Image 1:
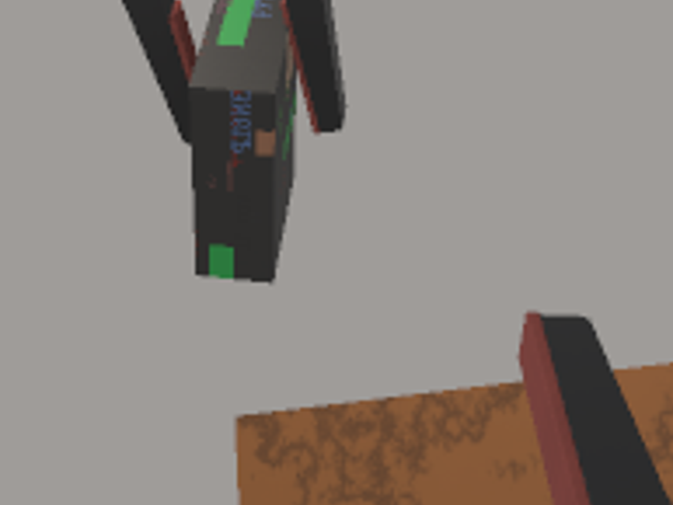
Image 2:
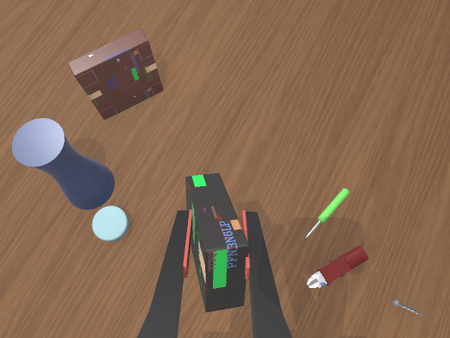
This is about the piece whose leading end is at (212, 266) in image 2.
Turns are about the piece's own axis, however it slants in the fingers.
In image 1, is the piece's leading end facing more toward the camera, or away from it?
Toward
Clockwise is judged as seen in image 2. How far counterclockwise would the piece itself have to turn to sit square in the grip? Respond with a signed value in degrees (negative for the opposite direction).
-13
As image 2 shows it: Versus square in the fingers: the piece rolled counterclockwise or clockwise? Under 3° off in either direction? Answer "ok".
Counterclockwise
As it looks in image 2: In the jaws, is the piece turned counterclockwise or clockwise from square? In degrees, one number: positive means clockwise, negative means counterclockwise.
-13
